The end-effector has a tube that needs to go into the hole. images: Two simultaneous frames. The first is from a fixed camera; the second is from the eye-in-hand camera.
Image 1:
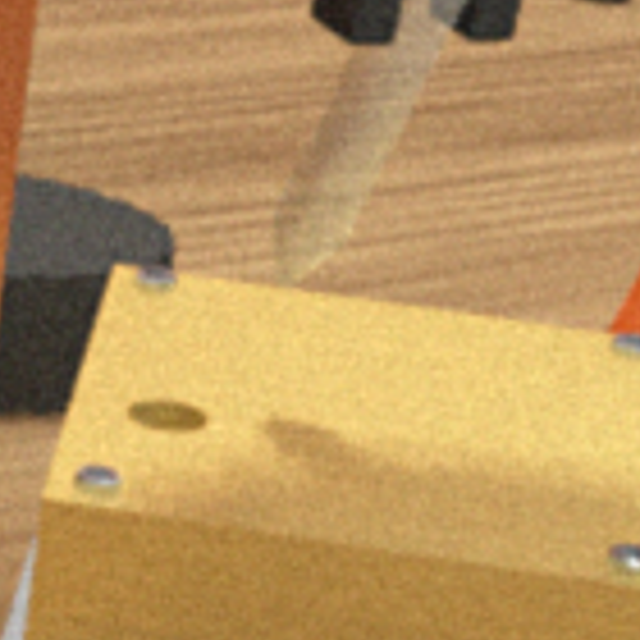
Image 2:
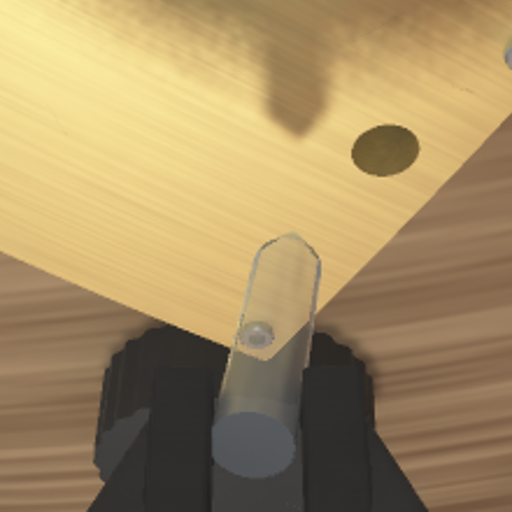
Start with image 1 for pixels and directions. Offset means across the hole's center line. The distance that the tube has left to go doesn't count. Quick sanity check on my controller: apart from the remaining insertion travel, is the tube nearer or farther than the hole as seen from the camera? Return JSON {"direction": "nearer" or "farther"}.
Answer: {"direction": "farther"}

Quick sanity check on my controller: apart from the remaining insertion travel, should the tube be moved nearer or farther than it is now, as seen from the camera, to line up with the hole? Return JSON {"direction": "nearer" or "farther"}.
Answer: {"direction": "nearer"}

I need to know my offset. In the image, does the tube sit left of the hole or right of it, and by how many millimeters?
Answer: Right of it, 10.7 mm

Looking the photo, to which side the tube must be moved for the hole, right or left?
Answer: Left

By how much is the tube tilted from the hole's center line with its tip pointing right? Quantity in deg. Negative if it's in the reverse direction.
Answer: -15

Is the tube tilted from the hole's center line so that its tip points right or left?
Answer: left

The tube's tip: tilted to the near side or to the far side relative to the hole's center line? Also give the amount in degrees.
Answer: 9° to the far side
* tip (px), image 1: x=282, y=281
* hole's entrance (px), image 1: x=167, y=415
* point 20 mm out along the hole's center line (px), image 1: x=190, y=253
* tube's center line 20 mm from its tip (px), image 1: x=353, y=138
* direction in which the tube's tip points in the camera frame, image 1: [-0.28, 0.73, 0.62]
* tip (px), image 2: x=292, y=238
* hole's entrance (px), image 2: x=385, y=151
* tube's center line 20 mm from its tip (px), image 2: x=276, y=320
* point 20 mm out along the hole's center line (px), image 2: x=402, y=252
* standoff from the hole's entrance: 14.9 mm
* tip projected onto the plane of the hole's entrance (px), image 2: x=287, y=163
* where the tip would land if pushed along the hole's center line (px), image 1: x=263, y=400

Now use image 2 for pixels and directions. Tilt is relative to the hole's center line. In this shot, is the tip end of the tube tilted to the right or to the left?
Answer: It's tilted to the right.

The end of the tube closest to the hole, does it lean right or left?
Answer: It leans right.
